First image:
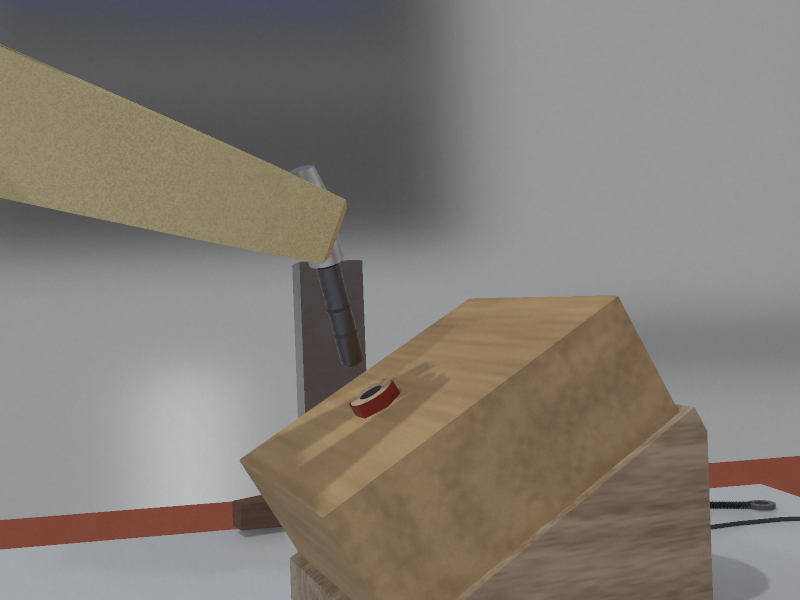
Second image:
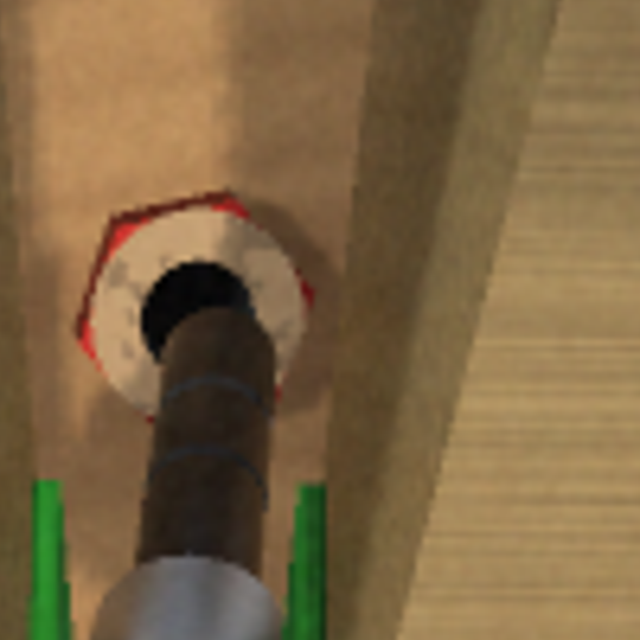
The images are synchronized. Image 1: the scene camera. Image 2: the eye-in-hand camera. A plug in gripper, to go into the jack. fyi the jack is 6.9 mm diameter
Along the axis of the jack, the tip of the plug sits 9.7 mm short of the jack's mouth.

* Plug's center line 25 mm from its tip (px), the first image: (331, 279)
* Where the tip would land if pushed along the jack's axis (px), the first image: (370, 392)
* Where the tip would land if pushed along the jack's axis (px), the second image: (197, 319)
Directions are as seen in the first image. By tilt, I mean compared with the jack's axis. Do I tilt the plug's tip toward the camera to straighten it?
Yes.
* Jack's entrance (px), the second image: (197, 319)
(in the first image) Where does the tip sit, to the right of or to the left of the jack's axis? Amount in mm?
0.0 mm
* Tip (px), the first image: (353, 363)
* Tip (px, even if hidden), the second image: (221, 353)
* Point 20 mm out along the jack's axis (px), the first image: (334, 331)
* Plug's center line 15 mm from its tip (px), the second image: (207, 485)
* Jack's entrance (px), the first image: (370, 392)
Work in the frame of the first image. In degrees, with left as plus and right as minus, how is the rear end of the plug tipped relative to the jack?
-15°
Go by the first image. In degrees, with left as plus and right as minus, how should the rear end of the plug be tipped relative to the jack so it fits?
+15°
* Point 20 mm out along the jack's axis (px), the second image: (249, 395)
